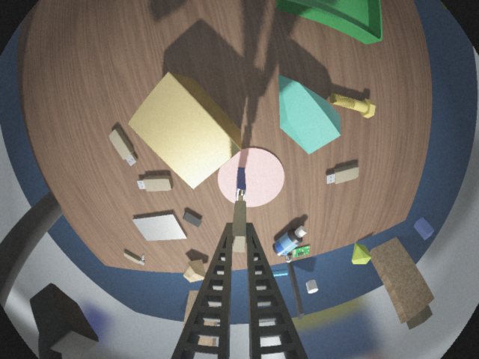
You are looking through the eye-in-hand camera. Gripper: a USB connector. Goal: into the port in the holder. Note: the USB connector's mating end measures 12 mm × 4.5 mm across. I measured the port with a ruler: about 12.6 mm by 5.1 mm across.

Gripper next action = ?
Roll the USB connector 6° clockwise, as seen from its back end. Then slide it straight in.
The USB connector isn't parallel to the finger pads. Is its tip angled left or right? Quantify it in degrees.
Right, 2°
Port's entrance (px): [240, 196]
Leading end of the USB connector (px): [240, 200]
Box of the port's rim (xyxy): [237, 190, 244, 202]
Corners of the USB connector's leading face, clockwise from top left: [238, 194], [243, 194], [243, 206], [238, 206]
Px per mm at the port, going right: 1.1
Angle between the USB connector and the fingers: 2°
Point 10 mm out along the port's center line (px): [240, 202]
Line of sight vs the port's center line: 34°
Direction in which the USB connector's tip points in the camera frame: [0.03, -0.46, 0.89]
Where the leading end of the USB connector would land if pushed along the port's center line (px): [240, 196]
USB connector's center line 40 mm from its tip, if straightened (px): [241, 235]
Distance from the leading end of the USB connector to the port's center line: 0 mm
